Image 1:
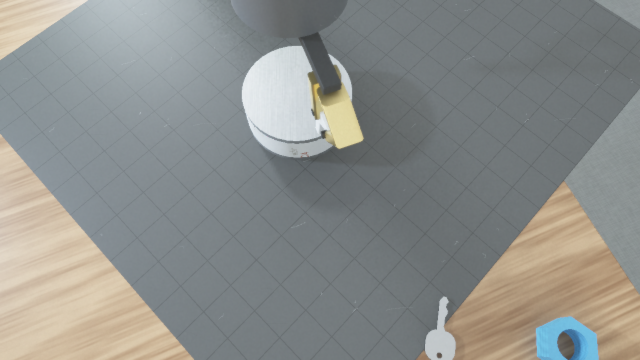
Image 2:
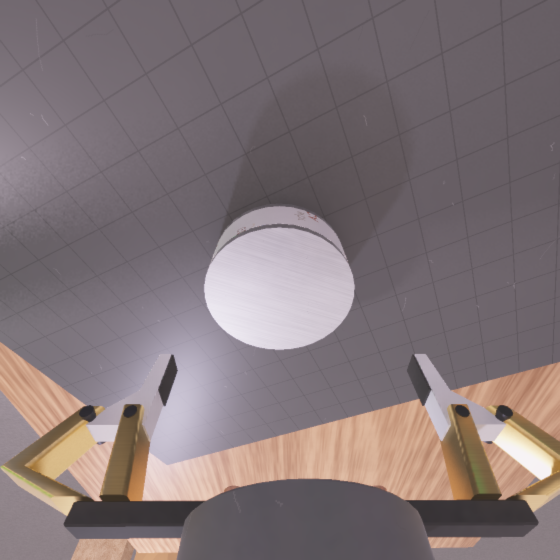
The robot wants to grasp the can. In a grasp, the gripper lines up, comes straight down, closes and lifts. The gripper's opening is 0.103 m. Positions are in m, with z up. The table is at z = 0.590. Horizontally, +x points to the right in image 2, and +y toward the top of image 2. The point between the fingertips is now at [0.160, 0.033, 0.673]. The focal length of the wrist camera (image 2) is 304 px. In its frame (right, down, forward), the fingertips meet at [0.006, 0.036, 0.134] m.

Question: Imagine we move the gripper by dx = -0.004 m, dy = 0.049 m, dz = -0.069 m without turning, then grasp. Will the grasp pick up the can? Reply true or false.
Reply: false

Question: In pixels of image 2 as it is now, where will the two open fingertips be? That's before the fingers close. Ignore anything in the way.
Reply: [188, 202] and [377, 202]

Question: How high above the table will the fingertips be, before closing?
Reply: 0.014 m

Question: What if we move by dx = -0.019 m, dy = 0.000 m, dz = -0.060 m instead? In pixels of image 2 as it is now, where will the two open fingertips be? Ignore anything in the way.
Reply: [172, 285] and [342, 285]

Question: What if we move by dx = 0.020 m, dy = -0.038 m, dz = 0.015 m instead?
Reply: [224, 441] and [443, 441]

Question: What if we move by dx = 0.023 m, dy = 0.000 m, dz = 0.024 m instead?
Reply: [219, 413] and [493, 412]

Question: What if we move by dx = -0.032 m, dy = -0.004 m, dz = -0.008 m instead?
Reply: [114, 354] and [334, 354]

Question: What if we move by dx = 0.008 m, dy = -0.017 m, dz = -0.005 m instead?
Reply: [203, 378] and [414, 378]

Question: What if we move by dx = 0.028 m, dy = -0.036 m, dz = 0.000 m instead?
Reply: [245, 411] and [447, 410]

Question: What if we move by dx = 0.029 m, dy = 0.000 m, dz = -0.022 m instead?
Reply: [246, 327] and [450, 327]

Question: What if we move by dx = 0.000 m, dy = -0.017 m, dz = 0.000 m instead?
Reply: [182, 387] and [400, 387]
